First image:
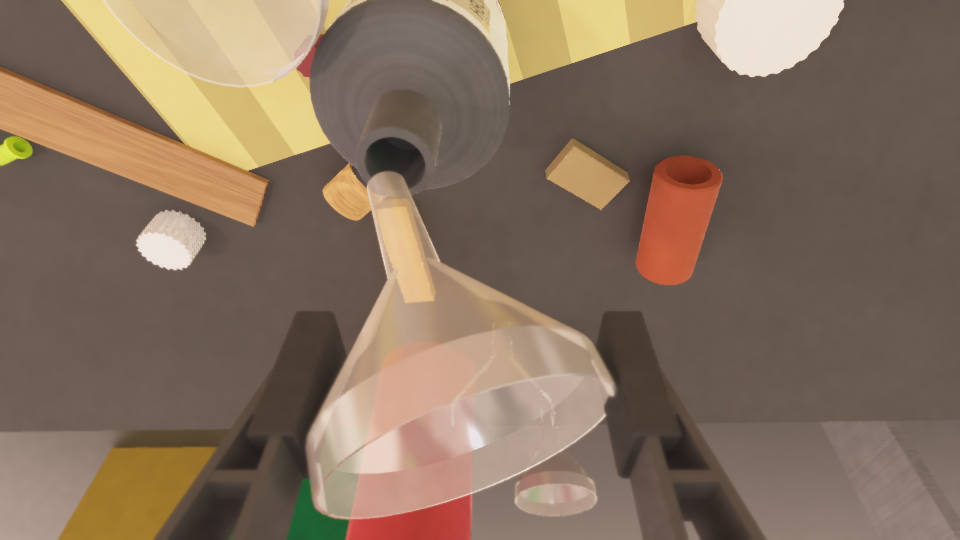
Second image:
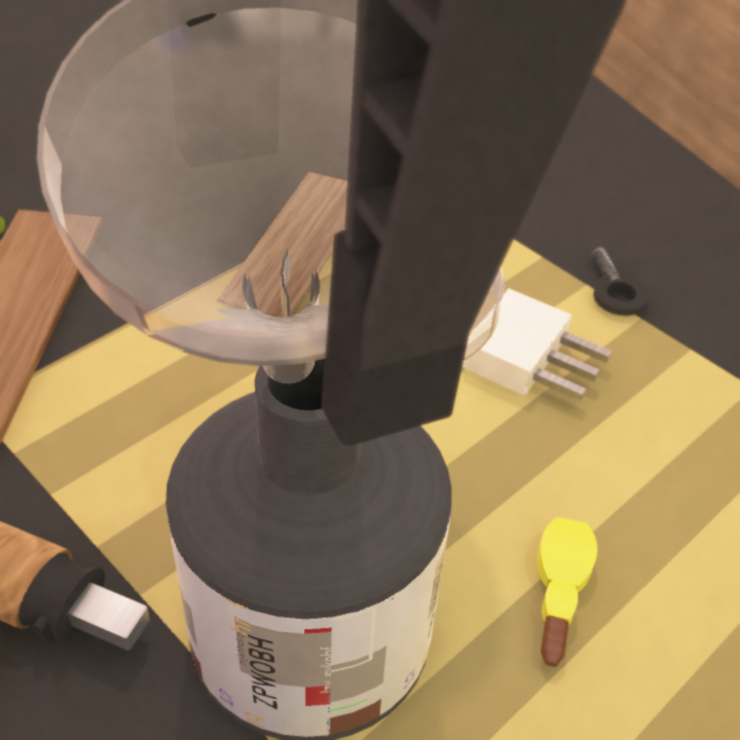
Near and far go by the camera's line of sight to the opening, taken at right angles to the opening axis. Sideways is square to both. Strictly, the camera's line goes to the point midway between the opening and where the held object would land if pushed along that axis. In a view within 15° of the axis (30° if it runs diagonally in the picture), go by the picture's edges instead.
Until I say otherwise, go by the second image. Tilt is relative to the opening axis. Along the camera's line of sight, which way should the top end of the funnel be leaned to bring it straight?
Away from the camera
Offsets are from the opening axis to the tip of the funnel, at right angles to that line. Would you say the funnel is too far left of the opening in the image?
Yes
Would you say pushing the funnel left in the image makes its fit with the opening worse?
Yes
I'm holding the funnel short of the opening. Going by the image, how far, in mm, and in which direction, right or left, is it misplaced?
5 mm, left
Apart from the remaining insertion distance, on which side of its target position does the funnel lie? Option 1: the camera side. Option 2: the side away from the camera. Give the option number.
2
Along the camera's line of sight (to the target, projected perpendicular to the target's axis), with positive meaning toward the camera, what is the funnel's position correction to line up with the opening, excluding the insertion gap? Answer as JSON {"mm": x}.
{"mm": 1}
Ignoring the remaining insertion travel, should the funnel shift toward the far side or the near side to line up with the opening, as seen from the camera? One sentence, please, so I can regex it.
It should shift toward the near side.
